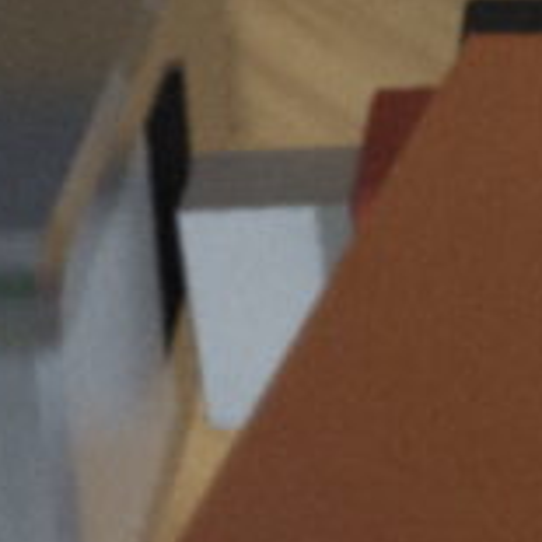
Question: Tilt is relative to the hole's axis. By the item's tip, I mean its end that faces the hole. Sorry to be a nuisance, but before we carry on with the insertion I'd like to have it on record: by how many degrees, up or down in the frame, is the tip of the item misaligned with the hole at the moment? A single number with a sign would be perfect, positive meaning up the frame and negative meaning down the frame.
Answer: -3°
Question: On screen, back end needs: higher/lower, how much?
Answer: Lower, 3°
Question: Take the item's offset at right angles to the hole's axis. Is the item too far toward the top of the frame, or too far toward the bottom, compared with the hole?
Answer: Too far toward the bottom
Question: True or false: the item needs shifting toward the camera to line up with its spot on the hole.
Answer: True
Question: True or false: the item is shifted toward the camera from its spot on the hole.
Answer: False
